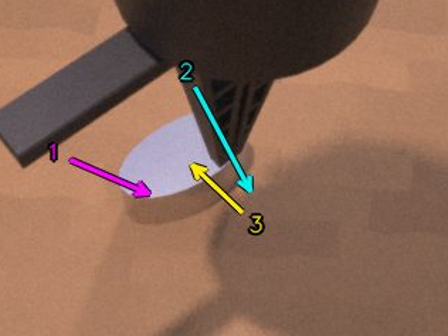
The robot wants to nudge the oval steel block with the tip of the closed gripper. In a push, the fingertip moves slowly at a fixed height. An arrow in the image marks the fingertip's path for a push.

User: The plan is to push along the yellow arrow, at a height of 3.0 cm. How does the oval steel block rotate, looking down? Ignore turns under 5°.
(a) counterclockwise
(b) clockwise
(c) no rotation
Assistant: c
